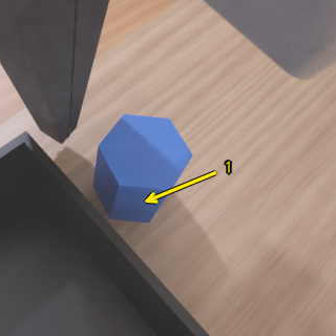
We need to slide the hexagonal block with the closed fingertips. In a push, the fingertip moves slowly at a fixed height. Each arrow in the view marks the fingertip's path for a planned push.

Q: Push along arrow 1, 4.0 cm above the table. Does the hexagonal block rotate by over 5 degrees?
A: Yes
